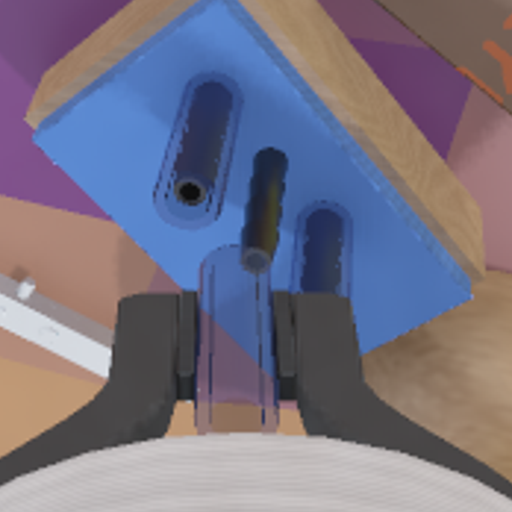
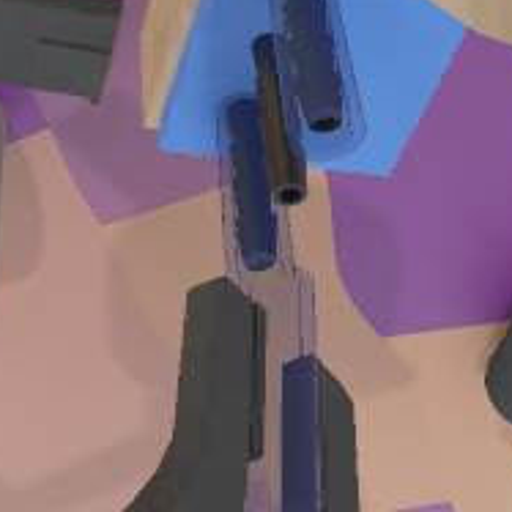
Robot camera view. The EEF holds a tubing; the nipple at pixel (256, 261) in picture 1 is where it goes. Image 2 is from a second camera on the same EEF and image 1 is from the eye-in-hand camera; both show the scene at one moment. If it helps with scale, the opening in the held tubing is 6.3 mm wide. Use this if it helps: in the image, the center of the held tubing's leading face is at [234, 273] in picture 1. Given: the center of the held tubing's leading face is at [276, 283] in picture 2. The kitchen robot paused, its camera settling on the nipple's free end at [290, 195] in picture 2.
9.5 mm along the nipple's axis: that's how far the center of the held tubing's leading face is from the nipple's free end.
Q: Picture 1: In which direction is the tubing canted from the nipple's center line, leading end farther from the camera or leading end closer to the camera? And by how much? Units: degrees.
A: farther, 4 degrees

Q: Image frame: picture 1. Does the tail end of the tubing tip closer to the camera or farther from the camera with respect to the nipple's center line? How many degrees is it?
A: closer, 4 degrees
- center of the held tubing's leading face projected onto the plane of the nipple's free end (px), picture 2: [269, 218]
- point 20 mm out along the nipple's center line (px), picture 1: [242, 354]
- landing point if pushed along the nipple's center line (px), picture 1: [241, 233]

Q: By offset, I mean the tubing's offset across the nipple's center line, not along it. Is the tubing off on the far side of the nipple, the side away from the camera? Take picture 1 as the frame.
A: No

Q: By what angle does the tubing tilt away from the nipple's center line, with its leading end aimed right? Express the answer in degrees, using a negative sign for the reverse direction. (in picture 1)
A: -6

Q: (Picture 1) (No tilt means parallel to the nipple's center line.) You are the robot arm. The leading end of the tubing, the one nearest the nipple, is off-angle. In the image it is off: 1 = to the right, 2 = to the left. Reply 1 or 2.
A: 2
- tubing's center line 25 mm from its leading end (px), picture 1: [236, 394]
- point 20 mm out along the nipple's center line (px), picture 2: [309, 343]
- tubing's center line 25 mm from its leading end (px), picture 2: [273, 496]
